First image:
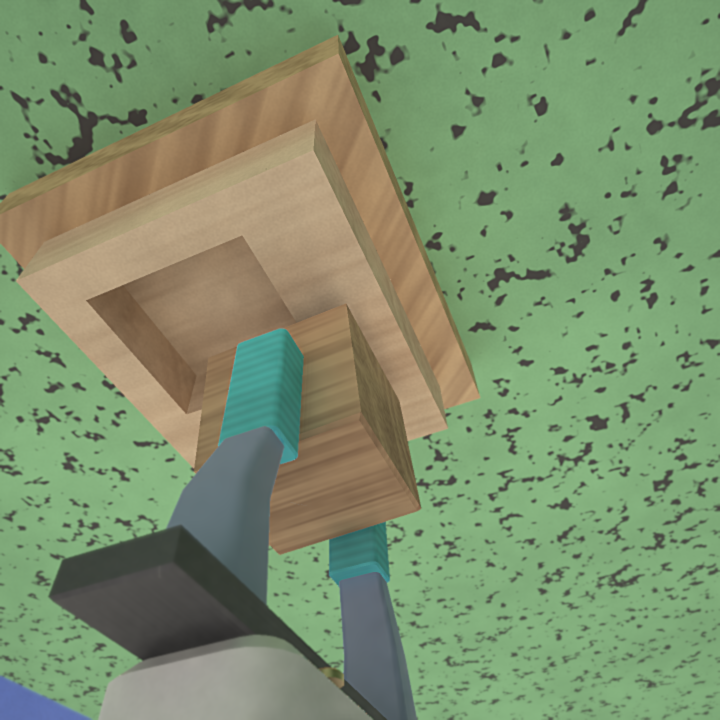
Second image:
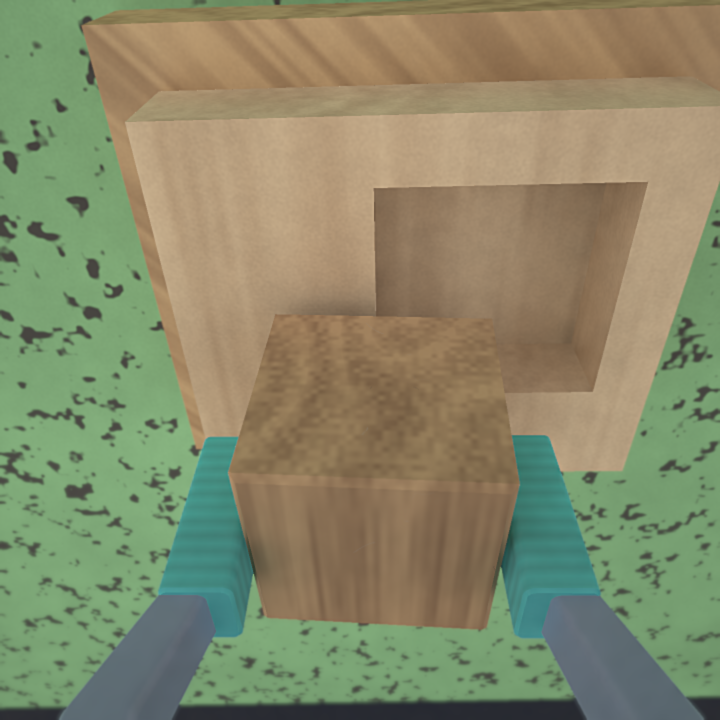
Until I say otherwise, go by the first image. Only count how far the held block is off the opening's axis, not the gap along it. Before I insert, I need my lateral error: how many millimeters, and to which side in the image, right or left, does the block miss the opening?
28 mm, right

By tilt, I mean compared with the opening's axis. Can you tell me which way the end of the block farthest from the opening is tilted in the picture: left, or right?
Right

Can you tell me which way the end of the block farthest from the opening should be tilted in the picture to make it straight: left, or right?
Left

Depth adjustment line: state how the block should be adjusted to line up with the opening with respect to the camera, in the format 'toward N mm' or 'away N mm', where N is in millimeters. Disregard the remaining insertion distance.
toward 7 mm

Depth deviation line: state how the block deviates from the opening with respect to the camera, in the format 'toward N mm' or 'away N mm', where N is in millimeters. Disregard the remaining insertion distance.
away 7 mm

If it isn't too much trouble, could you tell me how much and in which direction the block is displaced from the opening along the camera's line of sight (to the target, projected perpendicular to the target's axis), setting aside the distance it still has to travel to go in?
7 mm away from the camera
